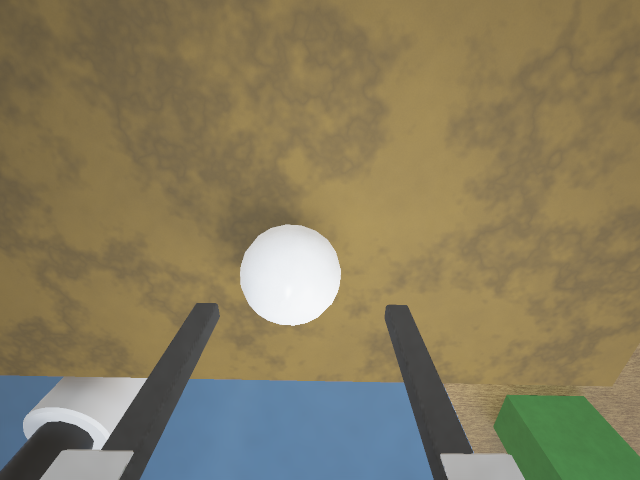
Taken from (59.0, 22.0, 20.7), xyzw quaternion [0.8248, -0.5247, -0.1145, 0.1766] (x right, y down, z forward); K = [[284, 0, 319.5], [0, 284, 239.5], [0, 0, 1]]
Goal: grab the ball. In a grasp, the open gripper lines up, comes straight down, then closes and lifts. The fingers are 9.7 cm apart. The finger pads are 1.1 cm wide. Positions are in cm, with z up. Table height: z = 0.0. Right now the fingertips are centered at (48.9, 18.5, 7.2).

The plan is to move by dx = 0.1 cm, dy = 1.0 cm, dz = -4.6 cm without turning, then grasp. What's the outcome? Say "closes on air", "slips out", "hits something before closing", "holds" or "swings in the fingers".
holds
